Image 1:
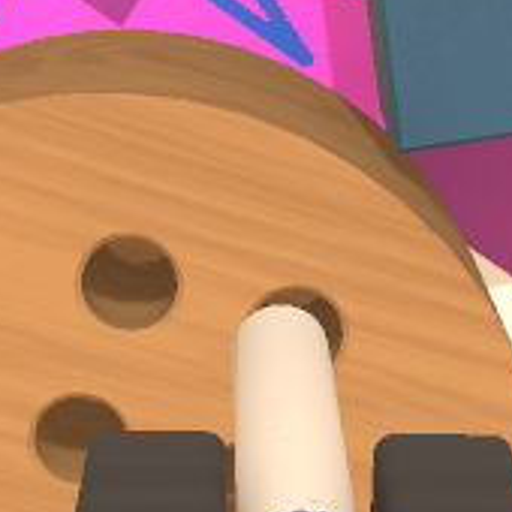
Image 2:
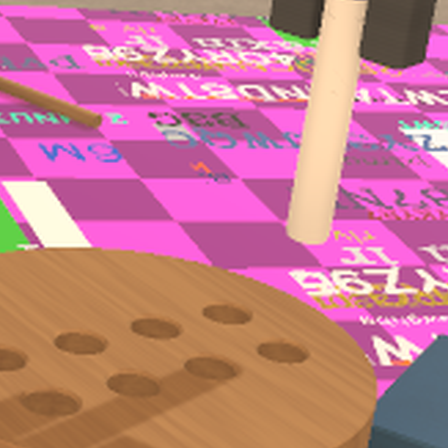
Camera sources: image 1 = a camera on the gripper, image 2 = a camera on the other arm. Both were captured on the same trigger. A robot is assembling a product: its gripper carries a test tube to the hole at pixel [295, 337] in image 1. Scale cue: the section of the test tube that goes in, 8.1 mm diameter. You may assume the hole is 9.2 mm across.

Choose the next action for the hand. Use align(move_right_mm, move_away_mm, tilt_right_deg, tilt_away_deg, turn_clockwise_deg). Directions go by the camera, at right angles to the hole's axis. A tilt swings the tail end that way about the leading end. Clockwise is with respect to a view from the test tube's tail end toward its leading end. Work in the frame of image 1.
align(1.4, 5.7, 0, -1, 0)
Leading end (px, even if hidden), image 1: (280, 347)
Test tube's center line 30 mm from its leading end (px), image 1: (292, 481)
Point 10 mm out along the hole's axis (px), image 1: (298, 370)
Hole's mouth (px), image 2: (281, 350)
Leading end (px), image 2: (307, 236)
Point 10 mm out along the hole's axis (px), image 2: (290, 300)
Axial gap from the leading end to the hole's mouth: 20.6 mm
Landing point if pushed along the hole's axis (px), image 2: (288, 337)
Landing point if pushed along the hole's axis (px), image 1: (275, 281)

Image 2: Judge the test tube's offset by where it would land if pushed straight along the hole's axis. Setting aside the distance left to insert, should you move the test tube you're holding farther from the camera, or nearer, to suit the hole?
Nearer

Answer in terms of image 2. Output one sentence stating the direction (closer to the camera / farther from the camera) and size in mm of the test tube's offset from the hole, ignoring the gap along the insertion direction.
The test tube is 5.8 mm farther from the camera.
